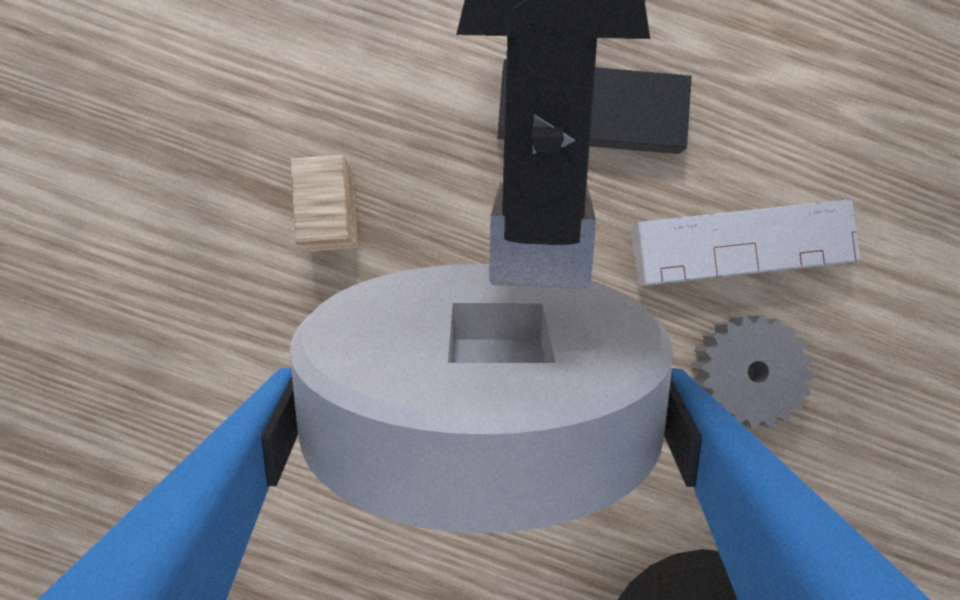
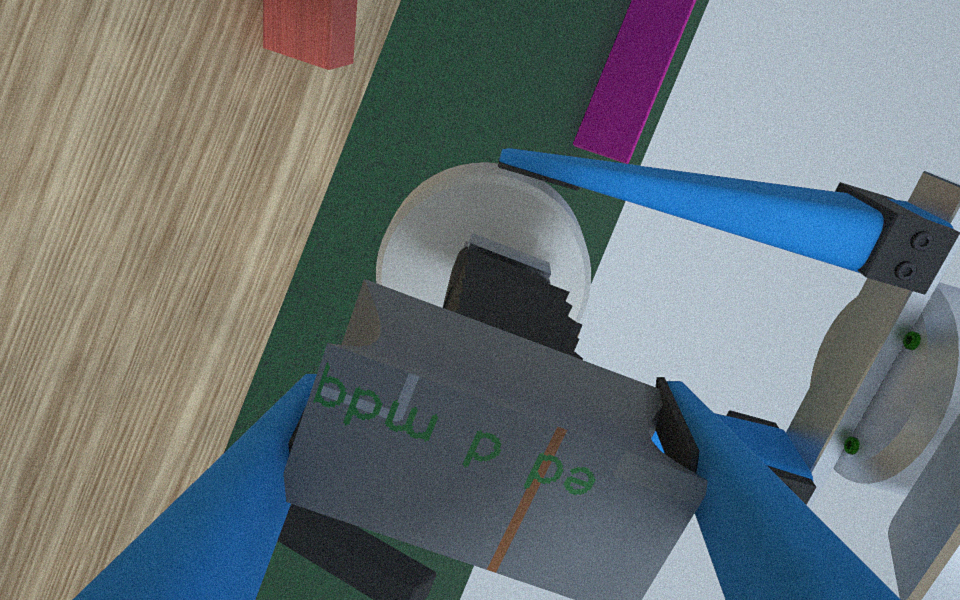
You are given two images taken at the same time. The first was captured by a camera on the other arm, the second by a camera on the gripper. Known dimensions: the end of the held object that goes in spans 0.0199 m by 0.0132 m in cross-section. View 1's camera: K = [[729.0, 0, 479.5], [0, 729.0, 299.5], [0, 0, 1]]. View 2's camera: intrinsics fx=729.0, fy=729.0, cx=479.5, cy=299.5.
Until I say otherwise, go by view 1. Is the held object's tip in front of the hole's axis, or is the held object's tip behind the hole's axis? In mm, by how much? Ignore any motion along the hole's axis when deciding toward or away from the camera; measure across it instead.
Behind, 1 mm

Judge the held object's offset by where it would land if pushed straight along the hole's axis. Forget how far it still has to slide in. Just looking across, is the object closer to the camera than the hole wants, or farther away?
farther away

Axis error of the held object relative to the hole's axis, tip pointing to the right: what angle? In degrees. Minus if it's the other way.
-1

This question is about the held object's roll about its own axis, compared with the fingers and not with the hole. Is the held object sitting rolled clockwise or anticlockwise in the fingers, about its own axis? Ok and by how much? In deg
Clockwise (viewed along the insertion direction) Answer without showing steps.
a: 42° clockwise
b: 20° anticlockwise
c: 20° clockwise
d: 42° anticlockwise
c

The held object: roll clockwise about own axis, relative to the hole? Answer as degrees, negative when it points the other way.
5

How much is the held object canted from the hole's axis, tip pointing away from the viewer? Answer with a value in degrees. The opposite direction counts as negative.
-1
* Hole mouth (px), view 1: [499, 330]
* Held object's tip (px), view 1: [539, 264]
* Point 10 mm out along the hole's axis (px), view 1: [500, 266]
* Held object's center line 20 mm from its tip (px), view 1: [547, 121]
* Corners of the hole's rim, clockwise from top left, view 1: [452, 303], [542, 303], [555, 363], [447, 362]
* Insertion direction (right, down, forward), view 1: [0.00, 0.93, 0.37]
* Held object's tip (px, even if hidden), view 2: [501, 270]
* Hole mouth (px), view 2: [497, 277]
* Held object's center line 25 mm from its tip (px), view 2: [499, 308]
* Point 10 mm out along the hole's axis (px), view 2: [496, 291]
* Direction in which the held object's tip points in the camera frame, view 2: [0.04, -0.36, 0.93]
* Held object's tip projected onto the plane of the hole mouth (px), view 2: [501, 257]
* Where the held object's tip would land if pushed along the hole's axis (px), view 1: [537, 329]
